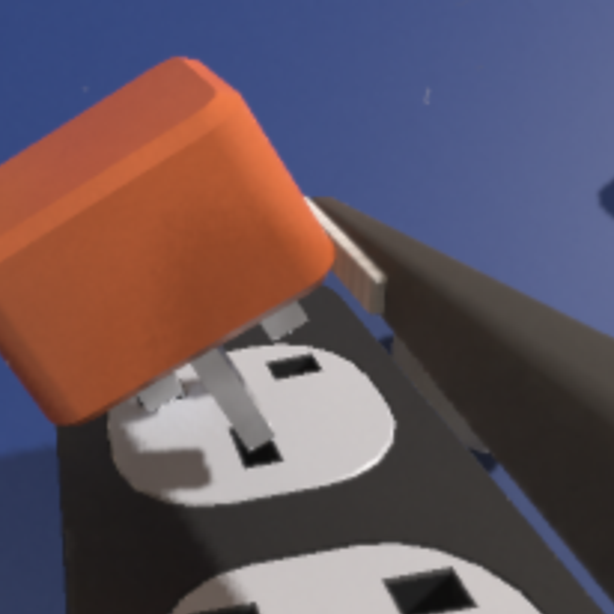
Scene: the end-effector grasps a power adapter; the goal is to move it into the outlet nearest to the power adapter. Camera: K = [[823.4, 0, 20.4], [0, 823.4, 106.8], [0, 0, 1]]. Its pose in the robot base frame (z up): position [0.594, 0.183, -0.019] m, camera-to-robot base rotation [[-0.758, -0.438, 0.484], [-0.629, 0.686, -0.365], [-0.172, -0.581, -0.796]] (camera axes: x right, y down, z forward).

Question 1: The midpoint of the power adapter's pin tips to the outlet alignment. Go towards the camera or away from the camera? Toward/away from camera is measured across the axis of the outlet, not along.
Away
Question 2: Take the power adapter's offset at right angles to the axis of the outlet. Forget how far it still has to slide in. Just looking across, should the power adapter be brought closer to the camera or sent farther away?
farther away
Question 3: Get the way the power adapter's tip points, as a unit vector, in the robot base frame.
[-0.69, 0.14, -0.71]
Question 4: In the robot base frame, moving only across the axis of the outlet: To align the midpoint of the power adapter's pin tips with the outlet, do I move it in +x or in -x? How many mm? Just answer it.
2.9 mm +x
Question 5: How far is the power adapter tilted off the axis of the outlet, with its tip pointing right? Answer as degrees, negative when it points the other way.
+21
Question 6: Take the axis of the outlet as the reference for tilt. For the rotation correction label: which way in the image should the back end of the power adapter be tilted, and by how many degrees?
Right, 21°
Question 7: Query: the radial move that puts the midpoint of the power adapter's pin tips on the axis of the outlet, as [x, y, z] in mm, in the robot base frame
[2.9, -2.9, -3.5]
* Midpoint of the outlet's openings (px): (241, 413)
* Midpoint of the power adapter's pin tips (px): (242, 396)
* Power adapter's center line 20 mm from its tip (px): (169, 289)
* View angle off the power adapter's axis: 56 degrees
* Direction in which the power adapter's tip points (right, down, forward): [0.56, 0.81, 0.18]
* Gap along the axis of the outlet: 6.4 mm
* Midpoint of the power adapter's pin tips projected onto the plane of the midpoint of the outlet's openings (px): (249, 435)
